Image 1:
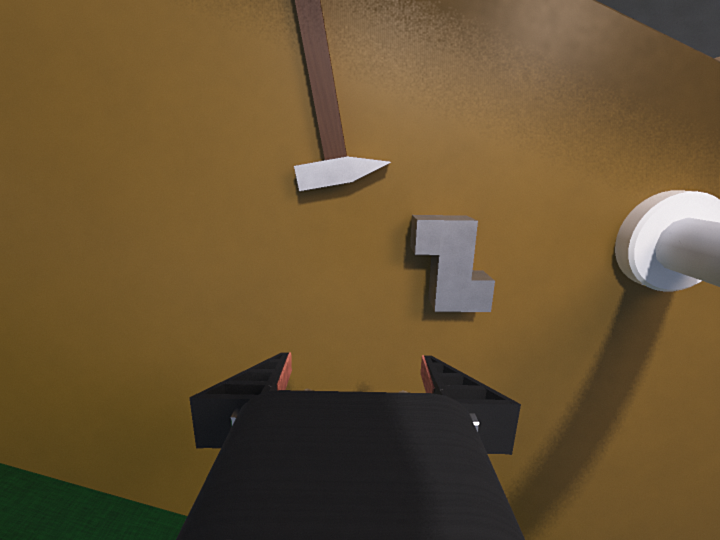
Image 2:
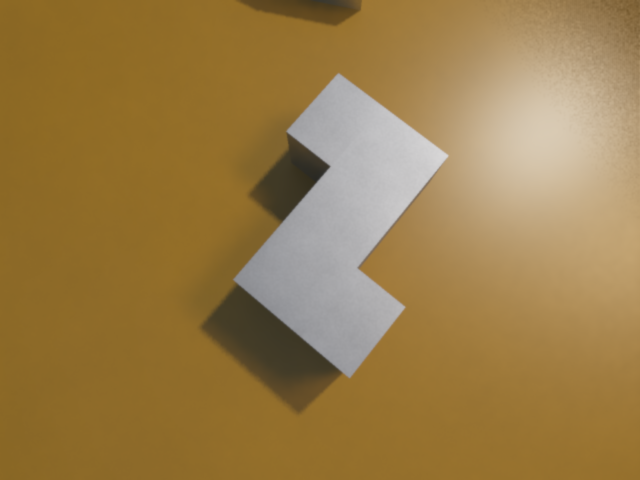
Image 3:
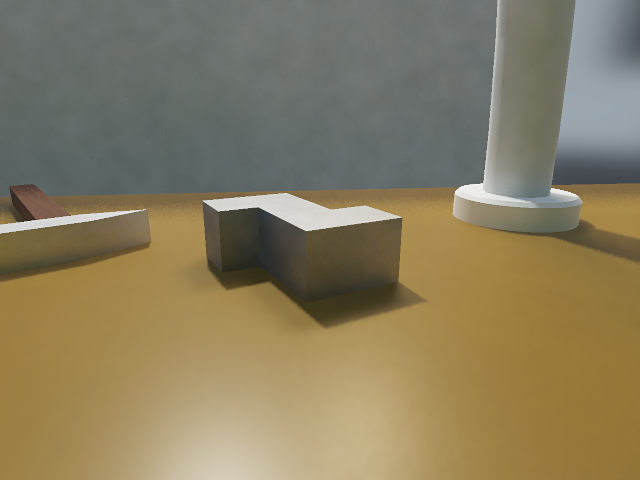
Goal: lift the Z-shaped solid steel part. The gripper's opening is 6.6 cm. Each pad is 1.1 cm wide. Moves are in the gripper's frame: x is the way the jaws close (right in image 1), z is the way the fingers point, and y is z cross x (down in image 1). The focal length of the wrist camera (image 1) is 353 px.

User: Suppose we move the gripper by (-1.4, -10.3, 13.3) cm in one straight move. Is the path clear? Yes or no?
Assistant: Yes
